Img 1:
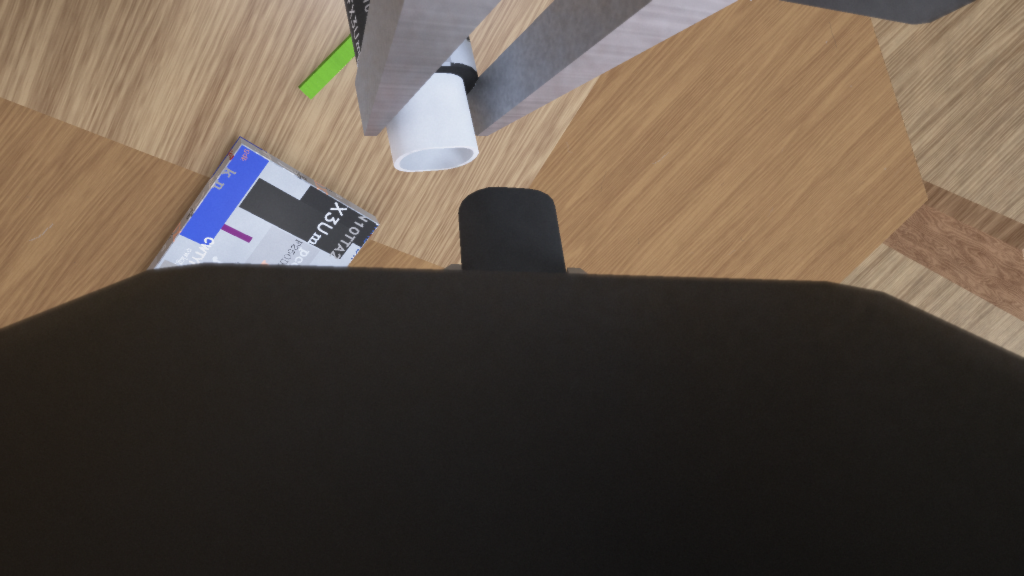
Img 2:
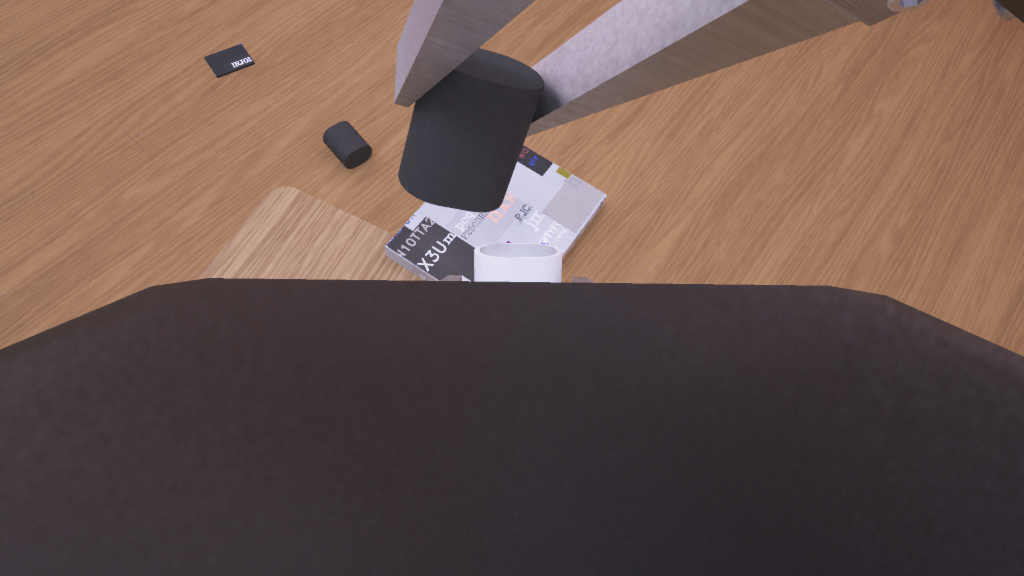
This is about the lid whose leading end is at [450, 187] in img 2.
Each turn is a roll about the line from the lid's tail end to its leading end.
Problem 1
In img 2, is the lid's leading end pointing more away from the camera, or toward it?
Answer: away
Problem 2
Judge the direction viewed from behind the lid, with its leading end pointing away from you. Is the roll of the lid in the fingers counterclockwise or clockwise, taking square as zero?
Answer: clockwise
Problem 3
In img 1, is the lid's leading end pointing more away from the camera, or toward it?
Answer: away
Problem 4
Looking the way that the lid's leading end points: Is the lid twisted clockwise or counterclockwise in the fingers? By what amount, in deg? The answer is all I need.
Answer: 10° clockwise
